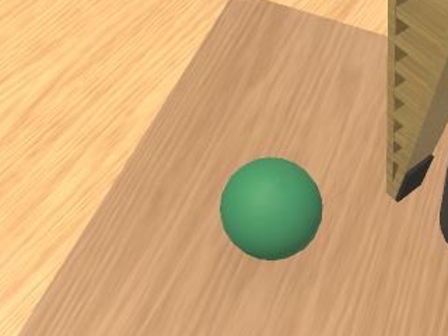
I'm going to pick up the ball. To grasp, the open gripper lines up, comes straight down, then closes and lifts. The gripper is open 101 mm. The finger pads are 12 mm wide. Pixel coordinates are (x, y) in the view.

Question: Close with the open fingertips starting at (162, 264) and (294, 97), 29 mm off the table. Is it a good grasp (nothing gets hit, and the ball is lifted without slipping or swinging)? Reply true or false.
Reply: false
